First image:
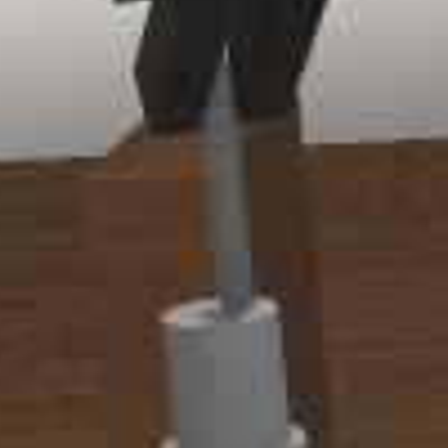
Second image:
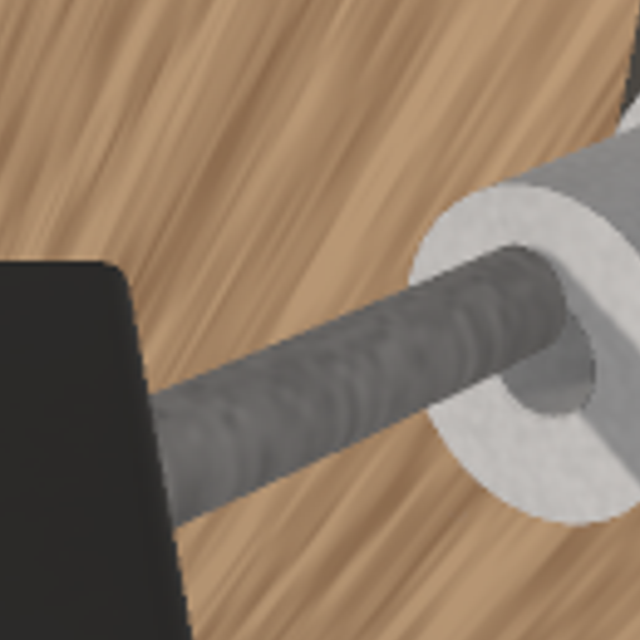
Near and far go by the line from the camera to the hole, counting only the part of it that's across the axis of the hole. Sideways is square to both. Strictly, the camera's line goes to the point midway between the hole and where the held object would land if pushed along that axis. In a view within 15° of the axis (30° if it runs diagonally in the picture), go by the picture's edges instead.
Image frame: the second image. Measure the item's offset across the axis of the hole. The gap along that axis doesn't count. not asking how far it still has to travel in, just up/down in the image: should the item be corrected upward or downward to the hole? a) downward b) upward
a
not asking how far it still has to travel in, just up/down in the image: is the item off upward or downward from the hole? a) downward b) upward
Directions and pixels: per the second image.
b
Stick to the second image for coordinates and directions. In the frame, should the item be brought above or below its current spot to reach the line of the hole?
Below
